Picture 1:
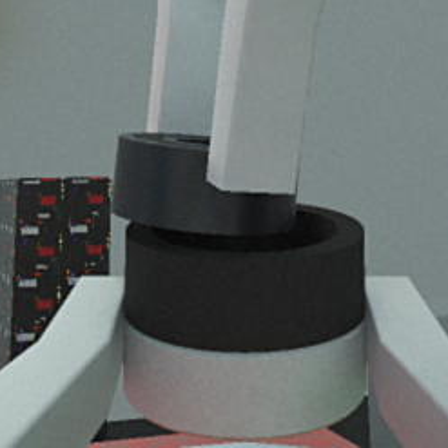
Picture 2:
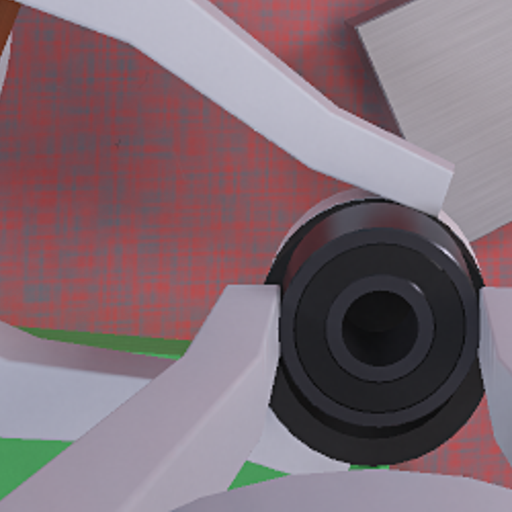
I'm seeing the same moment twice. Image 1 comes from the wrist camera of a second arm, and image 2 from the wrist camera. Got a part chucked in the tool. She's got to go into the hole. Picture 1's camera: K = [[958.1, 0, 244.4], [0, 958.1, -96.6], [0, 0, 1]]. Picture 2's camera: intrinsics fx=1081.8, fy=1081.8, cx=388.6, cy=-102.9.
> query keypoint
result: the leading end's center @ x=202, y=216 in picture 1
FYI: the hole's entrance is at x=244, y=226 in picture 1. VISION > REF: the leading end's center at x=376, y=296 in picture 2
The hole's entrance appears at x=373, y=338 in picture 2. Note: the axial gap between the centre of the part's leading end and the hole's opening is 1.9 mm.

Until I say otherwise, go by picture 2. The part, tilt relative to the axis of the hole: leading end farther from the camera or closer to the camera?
Closer

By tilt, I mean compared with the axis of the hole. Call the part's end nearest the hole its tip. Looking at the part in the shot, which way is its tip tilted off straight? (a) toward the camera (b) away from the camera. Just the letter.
a

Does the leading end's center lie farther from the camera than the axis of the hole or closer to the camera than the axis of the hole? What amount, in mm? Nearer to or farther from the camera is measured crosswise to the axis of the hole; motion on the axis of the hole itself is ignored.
Closer, 7 mm

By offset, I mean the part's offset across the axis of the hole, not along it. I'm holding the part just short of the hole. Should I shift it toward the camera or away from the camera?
I should shift it away from the camera.

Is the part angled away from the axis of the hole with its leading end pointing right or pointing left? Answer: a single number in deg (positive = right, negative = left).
-3

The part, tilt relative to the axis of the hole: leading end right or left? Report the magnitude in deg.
Left, 3 degrees
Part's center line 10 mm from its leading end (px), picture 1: x=208, y=150
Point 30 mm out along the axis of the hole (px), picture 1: x=244, y=32
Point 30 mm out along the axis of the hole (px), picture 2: x=371, y=416
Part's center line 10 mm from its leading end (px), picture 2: x=379, y=324
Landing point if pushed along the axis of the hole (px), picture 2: x=376, y=292
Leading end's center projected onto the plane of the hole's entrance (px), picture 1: x=202, y=229
